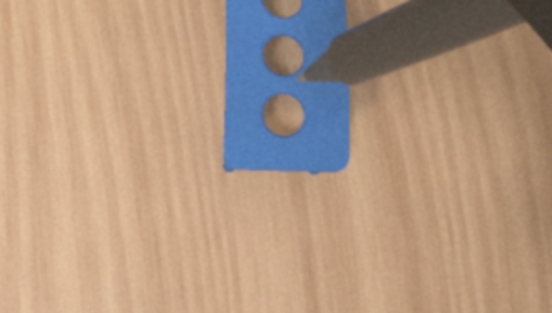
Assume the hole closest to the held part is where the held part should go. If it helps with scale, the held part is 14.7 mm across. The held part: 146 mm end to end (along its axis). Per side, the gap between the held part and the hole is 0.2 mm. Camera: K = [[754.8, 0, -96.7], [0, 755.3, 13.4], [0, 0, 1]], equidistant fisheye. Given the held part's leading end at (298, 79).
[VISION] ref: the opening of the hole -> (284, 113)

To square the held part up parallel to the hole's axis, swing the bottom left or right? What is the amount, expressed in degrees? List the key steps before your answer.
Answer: Bottom at (298, 79)
50 mm back along its center line: (387, 42)
If it were straight, that would be at (335, 27)
The difference has a component of 51.9 px right
At about 3.67 px/mm, that's 51.9 / 3.67 = 14.1 mm
Its rear end leans asin(14.1 / 50) = 16° that way, so its bottom points left
Final answer: 16 deg right

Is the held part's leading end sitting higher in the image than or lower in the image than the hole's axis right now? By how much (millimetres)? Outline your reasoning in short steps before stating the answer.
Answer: Bottom at (298, 79), hole at (284, 113)
Gap along the axis ≈ 29.0 mm
Pushed straight in, it lands at (282, 100)
Its miss has a component of 12.3 px up in the image
Scale that way ≈ 2.88 px/mm
Offset = 12.3 / 2.88 = 4.3 mm
Final answer: 4.3 mm higher

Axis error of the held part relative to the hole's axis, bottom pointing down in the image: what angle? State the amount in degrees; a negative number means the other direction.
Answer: -6
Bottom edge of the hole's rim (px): (287, 134)
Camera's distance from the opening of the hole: 26.7 cm
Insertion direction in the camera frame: [0.30, 0.33, 0.89]
